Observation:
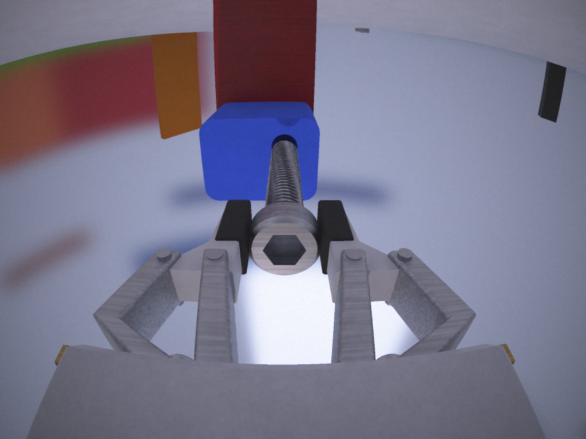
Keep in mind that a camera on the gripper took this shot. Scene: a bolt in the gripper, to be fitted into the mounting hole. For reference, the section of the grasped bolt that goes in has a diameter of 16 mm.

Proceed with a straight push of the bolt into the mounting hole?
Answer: Yes. It's lined up and straight, so push it straight in.
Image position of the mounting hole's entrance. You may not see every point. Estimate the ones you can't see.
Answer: (284,146)
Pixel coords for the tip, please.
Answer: (284,152)
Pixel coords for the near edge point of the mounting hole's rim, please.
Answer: (284,134)
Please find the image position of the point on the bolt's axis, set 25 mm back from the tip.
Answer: (284,167)
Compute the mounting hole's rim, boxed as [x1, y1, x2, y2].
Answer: [271, 134, 297, 158]
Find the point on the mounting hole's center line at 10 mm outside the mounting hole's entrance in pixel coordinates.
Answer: (284,151)
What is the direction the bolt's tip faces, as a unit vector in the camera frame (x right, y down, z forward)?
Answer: [-0.02, -0.52, 0.85]
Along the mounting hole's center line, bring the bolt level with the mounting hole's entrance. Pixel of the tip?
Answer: (284,146)
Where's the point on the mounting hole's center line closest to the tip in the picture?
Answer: (284,152)
